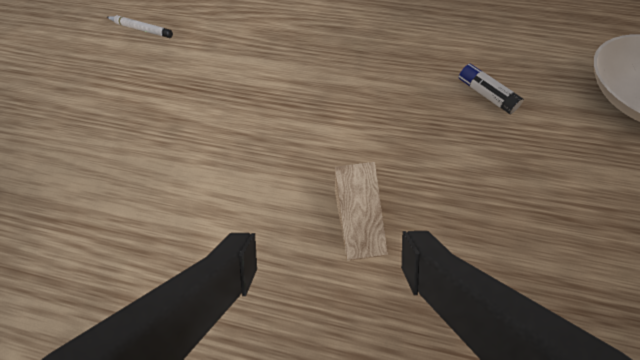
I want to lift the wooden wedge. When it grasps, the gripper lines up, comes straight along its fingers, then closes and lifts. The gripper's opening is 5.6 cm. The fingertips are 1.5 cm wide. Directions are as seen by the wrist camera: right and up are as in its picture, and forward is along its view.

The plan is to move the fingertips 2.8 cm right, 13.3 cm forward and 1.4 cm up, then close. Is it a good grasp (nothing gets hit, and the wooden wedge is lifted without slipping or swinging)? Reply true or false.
false

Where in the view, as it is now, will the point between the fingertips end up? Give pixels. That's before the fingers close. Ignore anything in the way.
(361, 197)

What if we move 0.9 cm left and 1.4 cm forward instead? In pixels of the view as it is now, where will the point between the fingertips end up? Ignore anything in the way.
(306, 243)

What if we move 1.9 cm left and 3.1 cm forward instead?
(286, 237)

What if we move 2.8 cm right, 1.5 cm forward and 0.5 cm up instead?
(393, 230)

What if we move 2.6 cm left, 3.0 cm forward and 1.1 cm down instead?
(272, 261)

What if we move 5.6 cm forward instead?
(326, 230)

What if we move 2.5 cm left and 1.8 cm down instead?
(263, 297)

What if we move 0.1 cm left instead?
(325, 250)

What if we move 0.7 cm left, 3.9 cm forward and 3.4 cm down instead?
(313, 302)
